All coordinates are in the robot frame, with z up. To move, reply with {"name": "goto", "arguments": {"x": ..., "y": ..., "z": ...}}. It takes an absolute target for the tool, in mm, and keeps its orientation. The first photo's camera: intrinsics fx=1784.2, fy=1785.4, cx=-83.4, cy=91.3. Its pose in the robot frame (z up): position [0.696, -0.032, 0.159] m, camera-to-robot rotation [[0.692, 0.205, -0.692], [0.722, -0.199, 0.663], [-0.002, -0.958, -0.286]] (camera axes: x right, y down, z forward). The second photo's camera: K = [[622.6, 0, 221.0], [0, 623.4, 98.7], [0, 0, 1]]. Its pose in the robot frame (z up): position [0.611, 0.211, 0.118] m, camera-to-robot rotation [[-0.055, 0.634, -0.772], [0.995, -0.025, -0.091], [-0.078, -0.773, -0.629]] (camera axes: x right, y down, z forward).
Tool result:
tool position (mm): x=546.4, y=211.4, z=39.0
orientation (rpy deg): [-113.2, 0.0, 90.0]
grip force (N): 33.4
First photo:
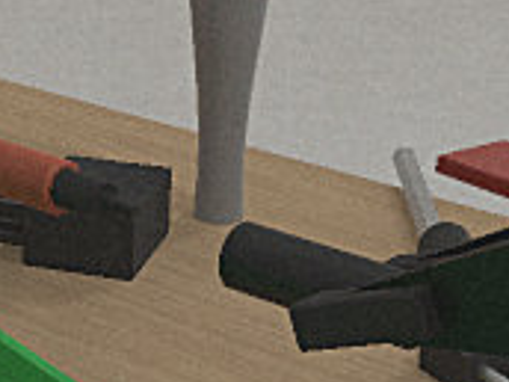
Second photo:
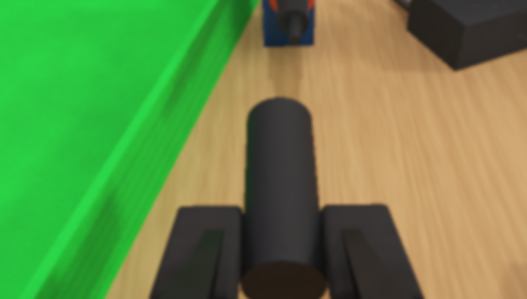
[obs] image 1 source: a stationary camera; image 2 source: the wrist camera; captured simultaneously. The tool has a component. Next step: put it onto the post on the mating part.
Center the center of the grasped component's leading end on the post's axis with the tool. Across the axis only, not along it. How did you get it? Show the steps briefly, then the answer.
Now at x=546.4, y=211.4, z=39.0
Move by x=0.0, y=3.8, z=0.0
x: 546.4 + 0.0 = 546.4
y: 211.4 + 3.8 = 215.2
z: 39.0 + 0.0 = 39.0
So: {"name": "goto", "arguments": {"x": 546.4, "y": 215.2, "z": 39.0}}
